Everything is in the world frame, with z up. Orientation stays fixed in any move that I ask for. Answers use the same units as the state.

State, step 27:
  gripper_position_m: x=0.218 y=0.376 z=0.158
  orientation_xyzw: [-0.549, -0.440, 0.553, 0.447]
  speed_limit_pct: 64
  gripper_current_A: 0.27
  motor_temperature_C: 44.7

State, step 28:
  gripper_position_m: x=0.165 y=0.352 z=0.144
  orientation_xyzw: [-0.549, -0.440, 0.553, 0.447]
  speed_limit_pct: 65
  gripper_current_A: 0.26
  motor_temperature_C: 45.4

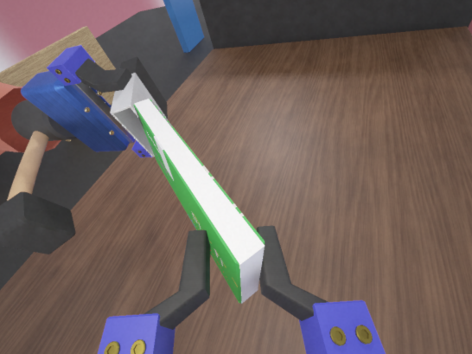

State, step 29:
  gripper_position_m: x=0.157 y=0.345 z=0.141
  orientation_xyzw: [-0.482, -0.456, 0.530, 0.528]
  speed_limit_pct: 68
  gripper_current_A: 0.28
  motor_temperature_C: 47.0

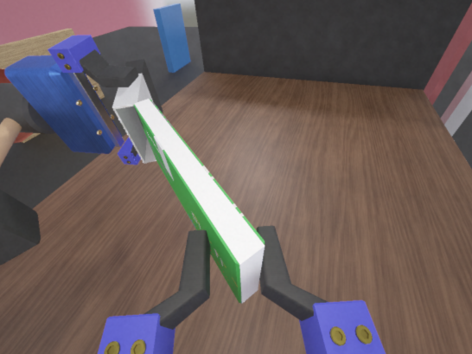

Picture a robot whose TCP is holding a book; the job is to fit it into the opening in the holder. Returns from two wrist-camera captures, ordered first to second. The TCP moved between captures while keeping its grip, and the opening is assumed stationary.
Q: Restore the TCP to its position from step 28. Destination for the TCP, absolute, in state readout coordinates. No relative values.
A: x=0.165 y=0.352 z=0.144
